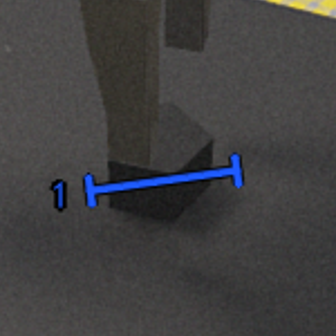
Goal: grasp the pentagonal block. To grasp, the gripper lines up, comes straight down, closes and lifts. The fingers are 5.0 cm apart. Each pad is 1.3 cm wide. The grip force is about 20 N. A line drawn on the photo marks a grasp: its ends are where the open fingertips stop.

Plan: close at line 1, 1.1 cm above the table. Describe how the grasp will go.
It's held firmly, and lifts cleanly.
